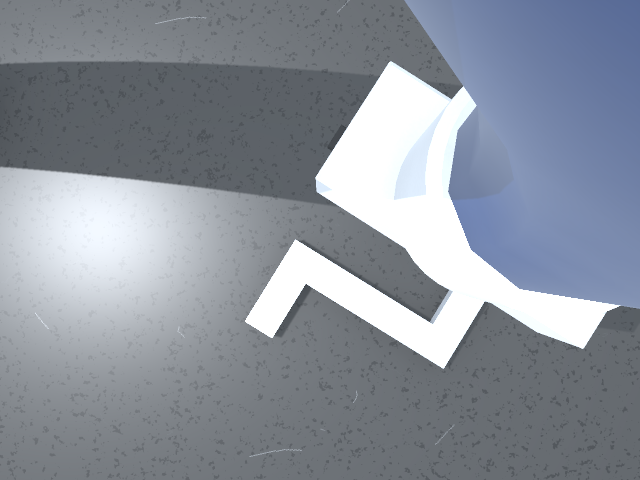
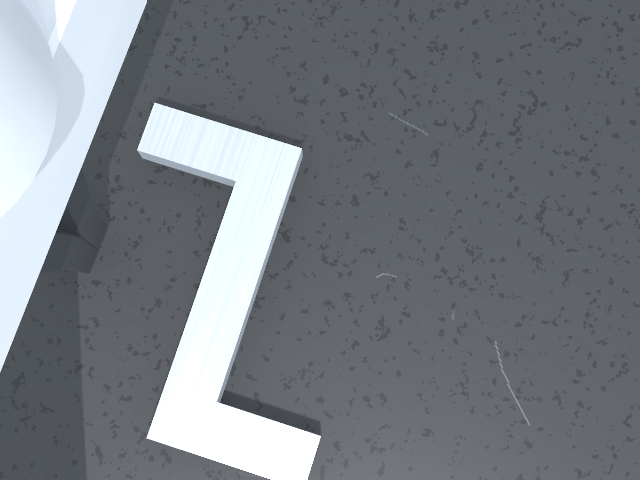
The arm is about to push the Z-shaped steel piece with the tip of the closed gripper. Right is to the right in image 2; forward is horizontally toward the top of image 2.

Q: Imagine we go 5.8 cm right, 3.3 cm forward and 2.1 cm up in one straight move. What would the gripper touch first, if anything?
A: Nothing
